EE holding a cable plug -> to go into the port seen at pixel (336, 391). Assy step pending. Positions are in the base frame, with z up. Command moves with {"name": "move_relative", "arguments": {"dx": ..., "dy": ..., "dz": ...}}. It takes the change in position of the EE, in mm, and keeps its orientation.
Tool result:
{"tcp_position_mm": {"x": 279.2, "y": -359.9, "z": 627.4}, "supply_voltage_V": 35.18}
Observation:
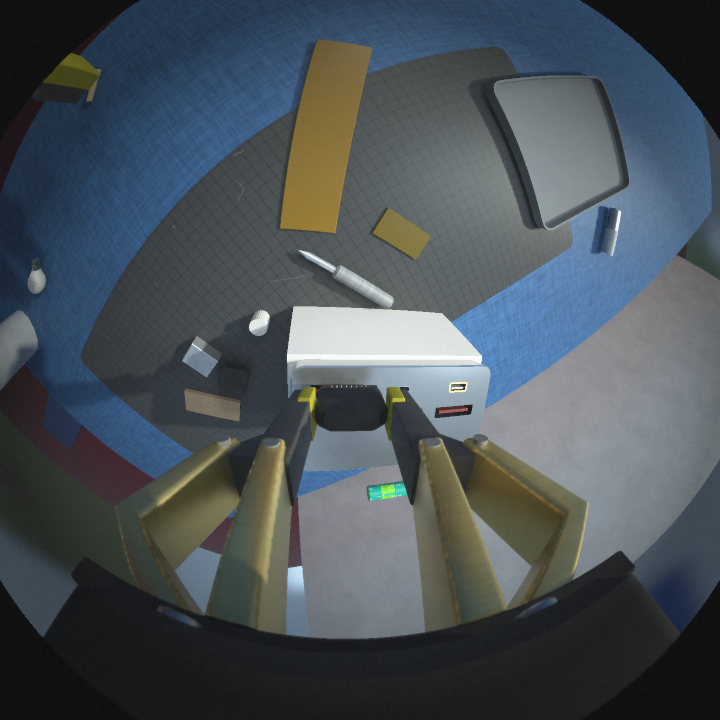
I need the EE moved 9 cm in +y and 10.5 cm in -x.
{"name": "move_relative", "arguments": {"dx": -105.0, "dy": 90.0, "dz": 0.0}}

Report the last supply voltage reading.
35.18 V
